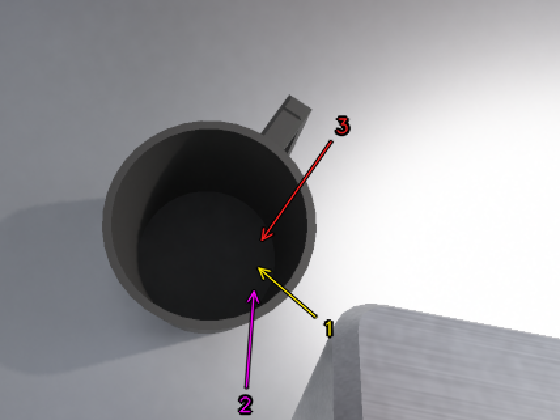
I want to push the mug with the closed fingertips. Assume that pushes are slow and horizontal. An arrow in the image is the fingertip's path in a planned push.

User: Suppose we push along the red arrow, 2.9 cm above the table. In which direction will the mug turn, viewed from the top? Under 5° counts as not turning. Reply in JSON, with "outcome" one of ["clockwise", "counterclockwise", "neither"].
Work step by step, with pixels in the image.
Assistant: The push goes from [331, 141] to [262, 239].
In the image, it goes mostly down.
The center of mass is at [214, 236]. Projected to the push's height, it's at [213, 240].
The push's line passes right of the center of mass.
Pushing down, right of the center of mass, turns it clockwise.
Answer: {"outcome": "clockwise"}
